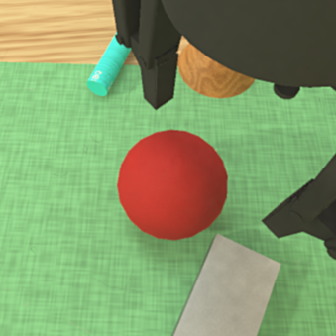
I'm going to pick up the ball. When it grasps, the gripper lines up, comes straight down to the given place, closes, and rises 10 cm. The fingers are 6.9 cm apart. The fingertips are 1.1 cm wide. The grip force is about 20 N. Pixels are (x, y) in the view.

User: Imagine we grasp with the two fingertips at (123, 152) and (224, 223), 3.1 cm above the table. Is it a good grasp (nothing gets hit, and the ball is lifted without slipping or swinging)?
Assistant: Yes.
